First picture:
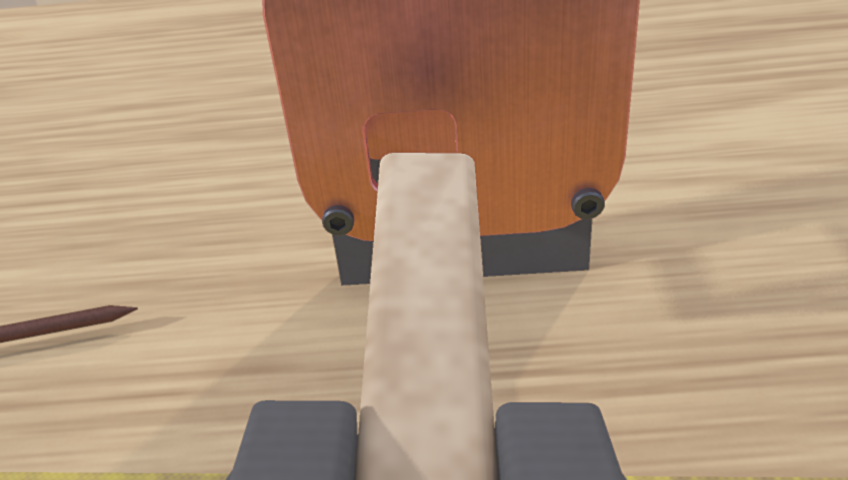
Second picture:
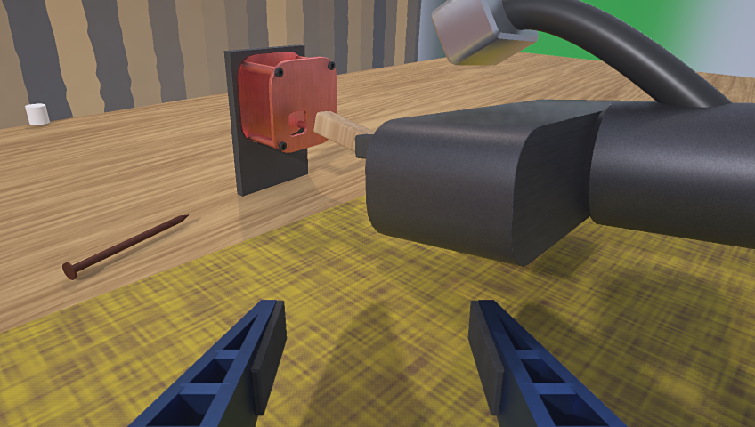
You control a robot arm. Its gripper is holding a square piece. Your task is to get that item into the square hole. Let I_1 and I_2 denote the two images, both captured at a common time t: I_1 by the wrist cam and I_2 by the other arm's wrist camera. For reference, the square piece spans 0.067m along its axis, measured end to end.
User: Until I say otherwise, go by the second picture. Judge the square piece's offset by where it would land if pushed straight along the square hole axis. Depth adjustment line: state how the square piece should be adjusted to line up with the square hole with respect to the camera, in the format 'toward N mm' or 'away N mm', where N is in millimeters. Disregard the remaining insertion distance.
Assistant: toward 1.0 mm
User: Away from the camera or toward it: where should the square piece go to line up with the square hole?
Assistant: Toward it
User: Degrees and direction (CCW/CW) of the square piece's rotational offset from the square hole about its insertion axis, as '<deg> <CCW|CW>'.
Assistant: 5 CW
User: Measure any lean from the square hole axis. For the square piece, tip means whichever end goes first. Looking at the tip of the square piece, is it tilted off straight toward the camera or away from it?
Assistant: Toward
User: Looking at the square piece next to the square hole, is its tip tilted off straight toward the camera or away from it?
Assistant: Its tip is tilted off toward the camera.
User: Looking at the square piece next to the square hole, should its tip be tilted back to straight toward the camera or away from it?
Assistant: Its tip should be tilted back away from the camera.
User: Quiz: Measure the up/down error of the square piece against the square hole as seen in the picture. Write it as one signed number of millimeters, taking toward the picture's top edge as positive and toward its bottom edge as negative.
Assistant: +4.4 mm
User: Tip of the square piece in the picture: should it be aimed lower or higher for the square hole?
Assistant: lower
